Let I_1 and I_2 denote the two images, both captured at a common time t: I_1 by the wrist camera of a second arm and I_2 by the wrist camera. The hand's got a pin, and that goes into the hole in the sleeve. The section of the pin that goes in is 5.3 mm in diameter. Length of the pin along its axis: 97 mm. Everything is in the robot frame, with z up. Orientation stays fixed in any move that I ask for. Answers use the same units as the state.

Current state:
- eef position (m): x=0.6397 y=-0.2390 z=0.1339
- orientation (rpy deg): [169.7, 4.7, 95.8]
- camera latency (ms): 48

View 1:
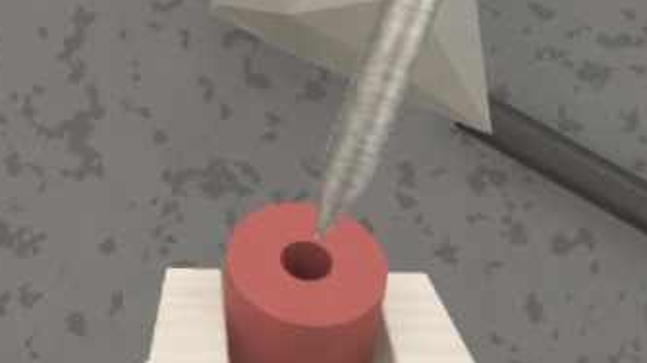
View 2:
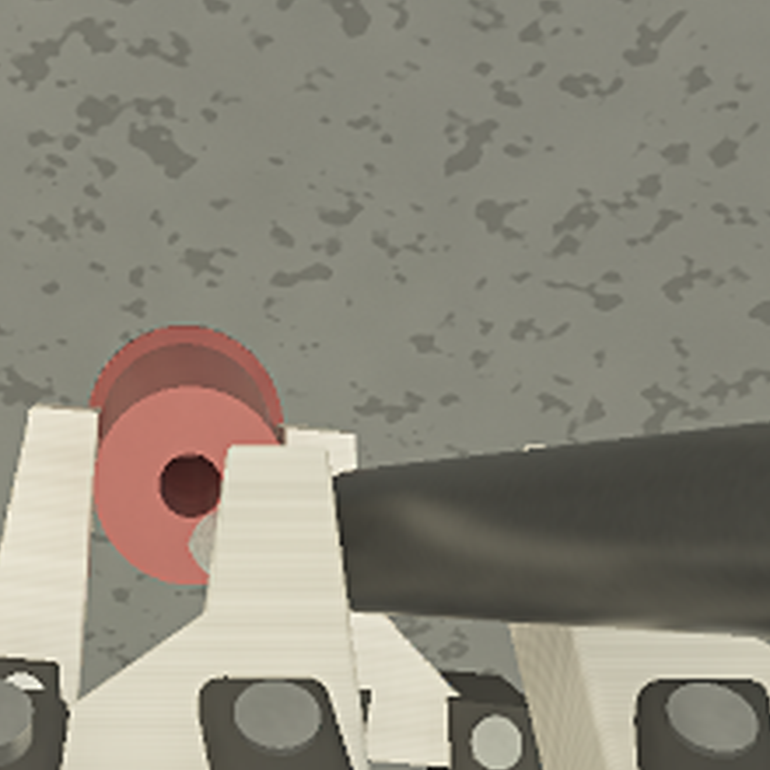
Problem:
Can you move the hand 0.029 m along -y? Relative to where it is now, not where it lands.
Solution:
x=0.0000 y=-0.0290 z=0.0000
